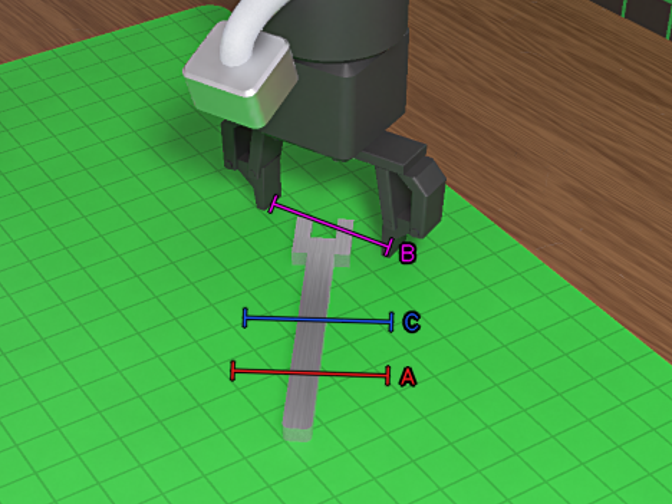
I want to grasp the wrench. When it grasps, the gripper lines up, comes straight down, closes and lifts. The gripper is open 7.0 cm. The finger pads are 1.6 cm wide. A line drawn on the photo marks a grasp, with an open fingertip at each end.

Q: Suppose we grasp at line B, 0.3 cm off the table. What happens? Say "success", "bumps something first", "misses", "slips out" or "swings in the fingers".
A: swings in the fingers
